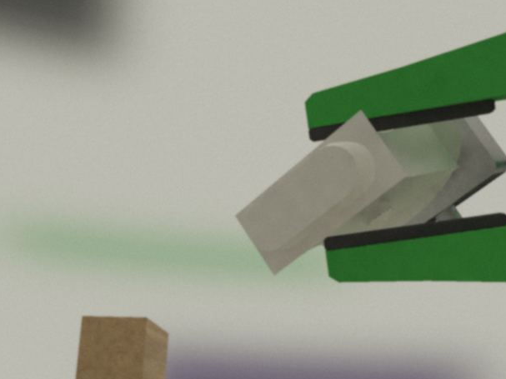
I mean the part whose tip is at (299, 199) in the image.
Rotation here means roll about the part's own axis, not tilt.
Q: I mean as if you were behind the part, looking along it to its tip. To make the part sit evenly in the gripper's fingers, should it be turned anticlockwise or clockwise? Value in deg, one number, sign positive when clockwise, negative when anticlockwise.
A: -28.1
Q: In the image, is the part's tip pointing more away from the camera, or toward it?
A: Toward
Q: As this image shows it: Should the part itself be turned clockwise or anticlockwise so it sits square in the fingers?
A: Clockwise
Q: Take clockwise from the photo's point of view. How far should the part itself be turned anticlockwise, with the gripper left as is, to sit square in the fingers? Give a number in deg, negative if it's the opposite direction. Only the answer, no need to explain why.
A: -28.1
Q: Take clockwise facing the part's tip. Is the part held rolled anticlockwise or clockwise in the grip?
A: Anticlockwise
